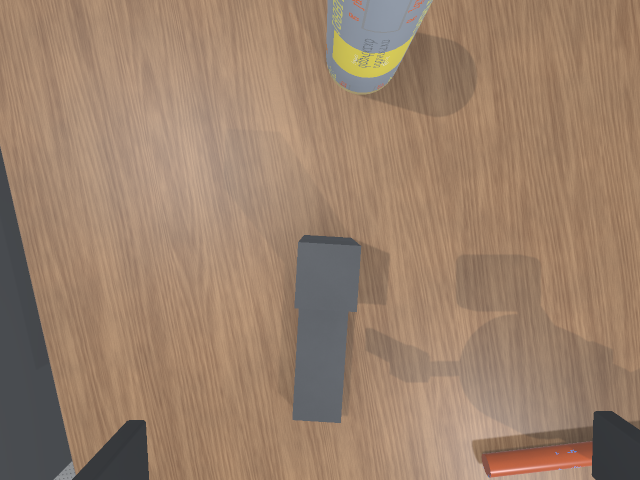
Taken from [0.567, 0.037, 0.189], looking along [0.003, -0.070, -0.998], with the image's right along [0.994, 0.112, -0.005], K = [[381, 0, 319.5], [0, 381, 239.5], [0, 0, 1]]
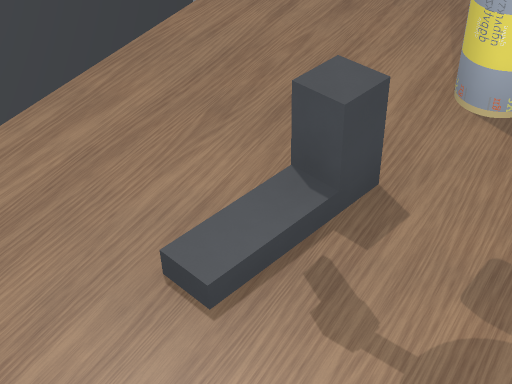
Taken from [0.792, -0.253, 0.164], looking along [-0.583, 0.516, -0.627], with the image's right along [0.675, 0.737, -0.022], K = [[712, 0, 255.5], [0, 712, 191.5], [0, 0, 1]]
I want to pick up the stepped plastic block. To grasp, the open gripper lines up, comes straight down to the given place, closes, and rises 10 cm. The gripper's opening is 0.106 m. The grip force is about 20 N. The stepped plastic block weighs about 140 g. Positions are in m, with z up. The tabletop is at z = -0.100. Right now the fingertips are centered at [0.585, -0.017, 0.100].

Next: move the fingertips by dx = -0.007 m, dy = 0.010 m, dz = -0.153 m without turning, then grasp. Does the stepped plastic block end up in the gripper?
Yes.
